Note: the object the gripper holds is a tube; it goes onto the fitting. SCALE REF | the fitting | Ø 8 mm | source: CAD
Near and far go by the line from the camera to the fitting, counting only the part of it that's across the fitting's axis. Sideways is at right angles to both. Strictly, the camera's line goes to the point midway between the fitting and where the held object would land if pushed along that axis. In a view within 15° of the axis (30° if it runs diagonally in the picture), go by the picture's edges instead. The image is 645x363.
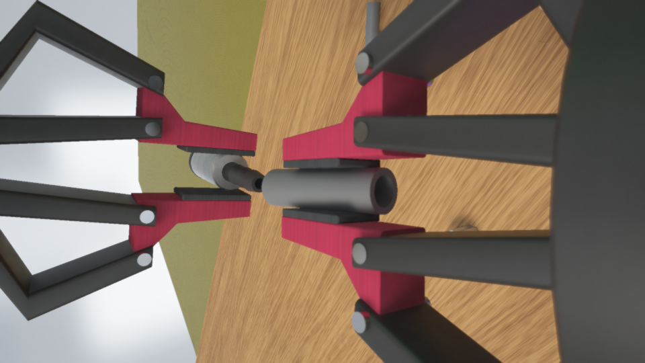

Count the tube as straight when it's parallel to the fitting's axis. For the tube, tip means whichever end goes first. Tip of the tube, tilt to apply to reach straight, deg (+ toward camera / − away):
-8.8°

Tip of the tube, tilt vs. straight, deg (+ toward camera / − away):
8.8°

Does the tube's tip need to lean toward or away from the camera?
It needs to lean away from the camera.

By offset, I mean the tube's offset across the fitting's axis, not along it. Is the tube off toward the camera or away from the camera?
away from the camera

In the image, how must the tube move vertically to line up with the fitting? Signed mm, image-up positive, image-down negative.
-0.9 mm

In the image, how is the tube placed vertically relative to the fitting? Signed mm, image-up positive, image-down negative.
+0.9 mm

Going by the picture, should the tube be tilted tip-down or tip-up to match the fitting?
tip-up

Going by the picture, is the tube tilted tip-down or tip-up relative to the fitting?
tip-down

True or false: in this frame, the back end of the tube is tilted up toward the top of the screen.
True
